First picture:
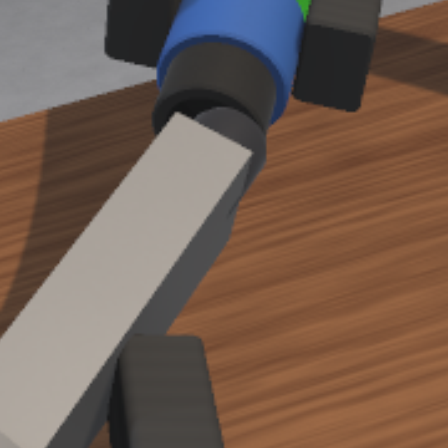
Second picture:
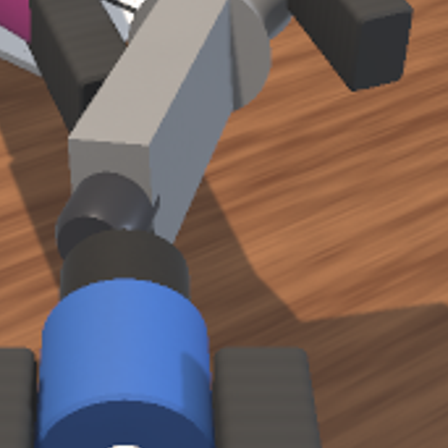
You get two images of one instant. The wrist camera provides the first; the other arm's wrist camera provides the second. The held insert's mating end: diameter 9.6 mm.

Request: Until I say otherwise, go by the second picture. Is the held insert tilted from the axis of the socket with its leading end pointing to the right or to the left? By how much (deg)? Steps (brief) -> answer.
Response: Leading end at (91, 248)
50 mm back along its center line: (197, 52)
If it were straight, that would be at (99, 0)
The difference has a component of 98.7 px to the right
At about 7.05 px/mm, that's 98.7 / 7.05 = 14.0 mm
Its tail end leans asin(14.0 / 50) = 16° that way, so its leading end points to the left
Answer: 16° left
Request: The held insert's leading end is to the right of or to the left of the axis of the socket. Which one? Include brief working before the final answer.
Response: Leading end at (91, 248), socket at (124, 275)
Gap along the axis ≈ 1.7 mm
Pushed straight in, it lands at (91, 259)
Its miss has a component of 33.7 px to the left
Scale that way ≈ 9.28 px/mm
Offset = 33.7 / 9.28 = 3.6 mm
Answer: left
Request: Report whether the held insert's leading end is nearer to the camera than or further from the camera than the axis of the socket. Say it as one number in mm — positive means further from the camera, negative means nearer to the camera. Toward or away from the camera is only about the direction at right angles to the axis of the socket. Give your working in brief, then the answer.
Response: The second picture: leading end at (91, 248), socket at (124, 275)
The first picture: leading end at (235, 132), socket at (206, 131)
Let g be the gap along the axis, d the offset away from the second picture's camera, and s the offset to the right in the second picture
s ≈ -3.6 mm
In the second picture it looks 2.8 mm out along the axis: 0.69 g - 0.72 d - 0.01 s = 2.8
In the first picture it looks -0.9 mm out along the axis: 0.67 g + 0.74 d + 0.1 s = -0.9
Solving: g = 1.7 mm, d = -2.2 mm
Answer: -2.2
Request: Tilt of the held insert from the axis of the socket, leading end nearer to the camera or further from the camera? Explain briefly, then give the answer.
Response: Leading end at (91, 248)
50 mm back along its center line: (197, 52)
If it were straight, that would be at (99, 0)
The difference has a component of 40.9 px further from the camera
At about 5.9 px/mm, that's 40.9 / 5.9 = 6.9 mm
Its tail end leans asin(6.9 / 50) = 8° that way, so its leading end points nearer to the camera
Answer: nearer
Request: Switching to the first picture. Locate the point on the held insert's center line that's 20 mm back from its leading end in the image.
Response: (151, 250)
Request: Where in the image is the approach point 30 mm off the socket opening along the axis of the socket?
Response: (149, 314)
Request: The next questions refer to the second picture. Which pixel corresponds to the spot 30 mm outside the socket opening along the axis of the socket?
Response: (124, 106)
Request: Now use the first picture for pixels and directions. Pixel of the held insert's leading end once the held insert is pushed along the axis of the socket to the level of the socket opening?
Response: (238, 124)
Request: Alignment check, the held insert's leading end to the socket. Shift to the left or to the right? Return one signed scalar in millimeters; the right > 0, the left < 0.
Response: -3.3
